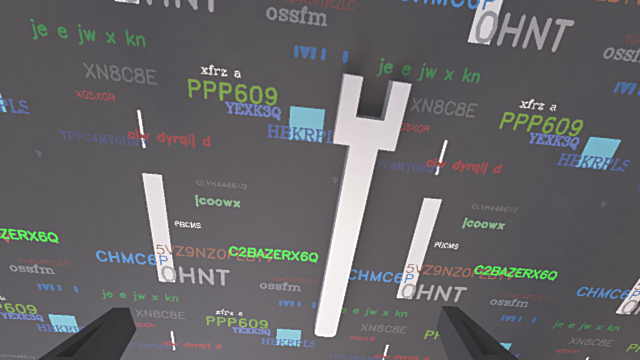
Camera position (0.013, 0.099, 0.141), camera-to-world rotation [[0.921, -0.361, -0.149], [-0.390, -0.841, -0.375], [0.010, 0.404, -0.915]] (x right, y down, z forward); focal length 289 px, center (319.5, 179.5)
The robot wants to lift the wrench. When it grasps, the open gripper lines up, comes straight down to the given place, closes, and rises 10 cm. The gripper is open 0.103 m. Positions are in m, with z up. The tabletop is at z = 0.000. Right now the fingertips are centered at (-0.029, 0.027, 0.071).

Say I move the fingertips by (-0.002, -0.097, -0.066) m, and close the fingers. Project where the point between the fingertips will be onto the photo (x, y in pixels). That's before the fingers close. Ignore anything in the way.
(355, 331)

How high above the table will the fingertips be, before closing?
0.005 m

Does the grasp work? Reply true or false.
true

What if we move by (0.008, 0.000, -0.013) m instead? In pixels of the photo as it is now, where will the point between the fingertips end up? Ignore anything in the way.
(310, 281)

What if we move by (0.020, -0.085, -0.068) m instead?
(381, 308)

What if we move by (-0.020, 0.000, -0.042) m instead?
(256, 257)

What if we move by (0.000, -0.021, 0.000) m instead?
(311, 355)

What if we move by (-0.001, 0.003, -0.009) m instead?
(283, 291)

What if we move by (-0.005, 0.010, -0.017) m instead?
(268, 267)

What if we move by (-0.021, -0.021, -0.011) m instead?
(265, 343)
